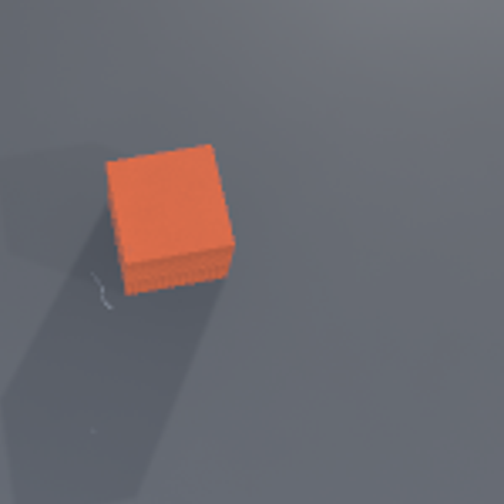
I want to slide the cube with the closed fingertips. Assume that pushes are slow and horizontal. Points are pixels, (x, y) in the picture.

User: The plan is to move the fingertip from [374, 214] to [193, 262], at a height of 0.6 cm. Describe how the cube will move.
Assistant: It slides, and turns clockwise by about 40° (seen from above).
